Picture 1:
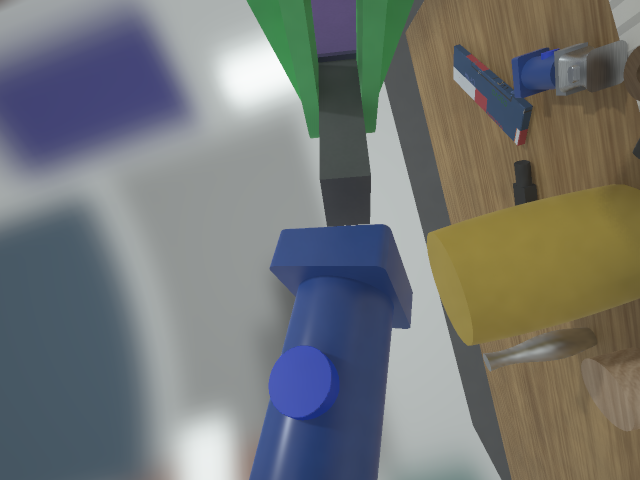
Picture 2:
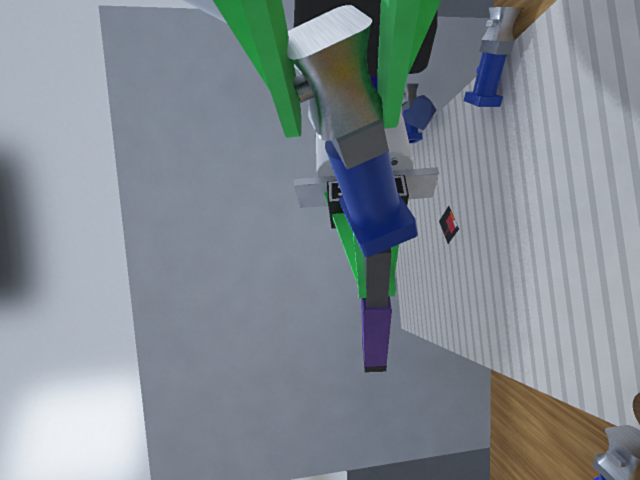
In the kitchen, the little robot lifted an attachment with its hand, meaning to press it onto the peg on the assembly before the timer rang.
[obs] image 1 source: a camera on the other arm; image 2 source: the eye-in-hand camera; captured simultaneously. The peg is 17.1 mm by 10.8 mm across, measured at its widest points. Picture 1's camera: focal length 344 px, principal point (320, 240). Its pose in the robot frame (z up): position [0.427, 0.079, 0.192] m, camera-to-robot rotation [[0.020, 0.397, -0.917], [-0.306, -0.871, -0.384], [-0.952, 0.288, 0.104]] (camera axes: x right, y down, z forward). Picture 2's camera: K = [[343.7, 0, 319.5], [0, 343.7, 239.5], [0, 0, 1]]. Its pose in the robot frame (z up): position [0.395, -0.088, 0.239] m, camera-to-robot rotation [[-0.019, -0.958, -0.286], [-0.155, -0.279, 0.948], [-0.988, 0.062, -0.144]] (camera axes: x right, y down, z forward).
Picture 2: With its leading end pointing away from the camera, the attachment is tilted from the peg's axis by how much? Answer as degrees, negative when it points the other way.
+2
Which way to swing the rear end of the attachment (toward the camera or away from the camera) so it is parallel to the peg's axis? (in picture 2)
Away
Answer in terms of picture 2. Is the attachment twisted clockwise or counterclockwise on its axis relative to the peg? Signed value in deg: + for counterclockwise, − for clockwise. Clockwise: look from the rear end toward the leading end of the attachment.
+15
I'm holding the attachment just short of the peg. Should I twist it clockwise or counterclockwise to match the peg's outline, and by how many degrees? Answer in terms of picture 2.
Clockwise, 15 degrees.
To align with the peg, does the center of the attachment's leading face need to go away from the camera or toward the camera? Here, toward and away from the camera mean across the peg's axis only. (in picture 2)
Away
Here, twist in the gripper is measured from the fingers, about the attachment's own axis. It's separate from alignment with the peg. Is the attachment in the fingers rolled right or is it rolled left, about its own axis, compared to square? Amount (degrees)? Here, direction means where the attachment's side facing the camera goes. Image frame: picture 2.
Right, 15 deg
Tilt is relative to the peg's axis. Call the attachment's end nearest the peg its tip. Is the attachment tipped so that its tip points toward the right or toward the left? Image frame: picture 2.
Its tip points toward the right.
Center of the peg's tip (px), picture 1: (347, 203)
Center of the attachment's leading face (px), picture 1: (351, 263)
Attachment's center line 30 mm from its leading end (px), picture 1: (325, 415)
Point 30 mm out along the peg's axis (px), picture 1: (355, 330)
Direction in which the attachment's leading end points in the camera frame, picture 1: [0.20, -0.83, 0.52]
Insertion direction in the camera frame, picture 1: [-0.01, -0.83, 0.56]
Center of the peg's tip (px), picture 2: (376, 238)
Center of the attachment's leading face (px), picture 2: (378, 223)
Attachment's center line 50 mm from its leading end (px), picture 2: (347, 116)
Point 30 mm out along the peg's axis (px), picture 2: (378, 186)
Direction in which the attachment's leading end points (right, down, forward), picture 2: [0.31, 0.61, 0.72]
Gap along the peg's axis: 14 mm
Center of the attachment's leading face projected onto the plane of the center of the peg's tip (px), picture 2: (378, 245)
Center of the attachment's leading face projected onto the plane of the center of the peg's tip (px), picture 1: (348, 213)
